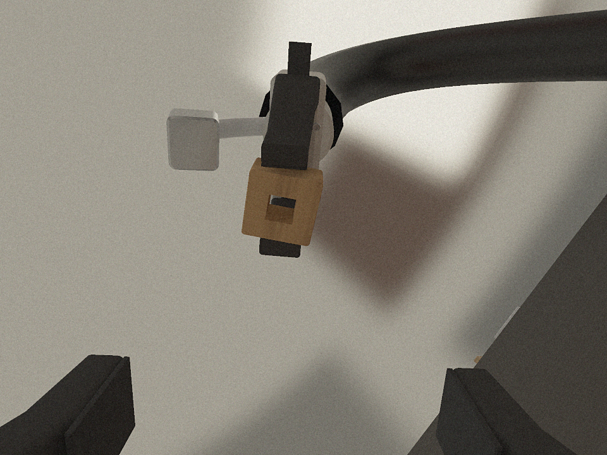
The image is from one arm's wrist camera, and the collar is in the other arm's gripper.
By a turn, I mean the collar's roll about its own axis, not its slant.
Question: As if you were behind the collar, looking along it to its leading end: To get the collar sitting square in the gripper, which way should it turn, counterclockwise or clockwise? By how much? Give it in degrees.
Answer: Clockwise, 7 deg
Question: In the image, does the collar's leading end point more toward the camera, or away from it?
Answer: Toward
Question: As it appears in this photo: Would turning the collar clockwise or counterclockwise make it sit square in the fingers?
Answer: Counterclockwise
